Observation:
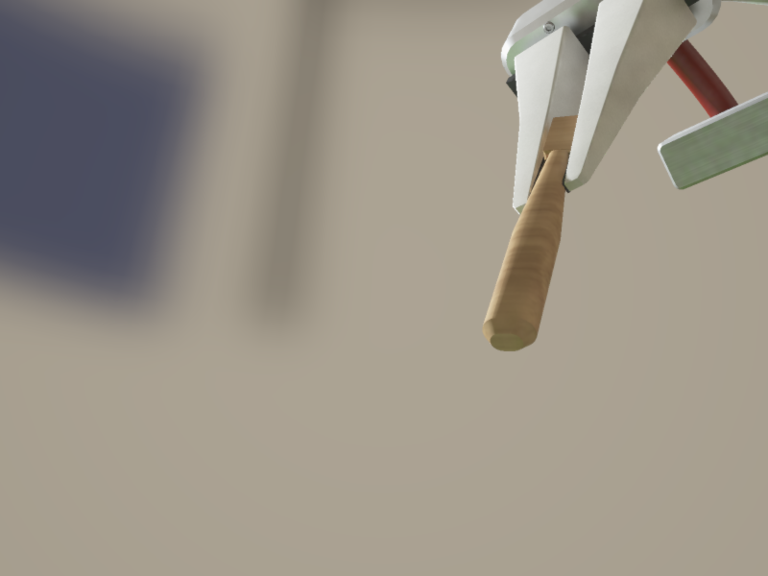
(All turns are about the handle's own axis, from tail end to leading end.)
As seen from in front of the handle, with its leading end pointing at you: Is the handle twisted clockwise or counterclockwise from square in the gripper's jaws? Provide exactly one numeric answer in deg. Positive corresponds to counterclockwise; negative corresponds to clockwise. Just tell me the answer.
-26

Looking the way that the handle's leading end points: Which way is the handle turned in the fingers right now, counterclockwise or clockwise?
Counterclockwise

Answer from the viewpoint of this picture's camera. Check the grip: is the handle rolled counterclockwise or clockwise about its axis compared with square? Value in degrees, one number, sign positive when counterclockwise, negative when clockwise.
-26

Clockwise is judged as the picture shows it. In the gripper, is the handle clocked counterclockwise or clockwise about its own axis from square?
Clockwise
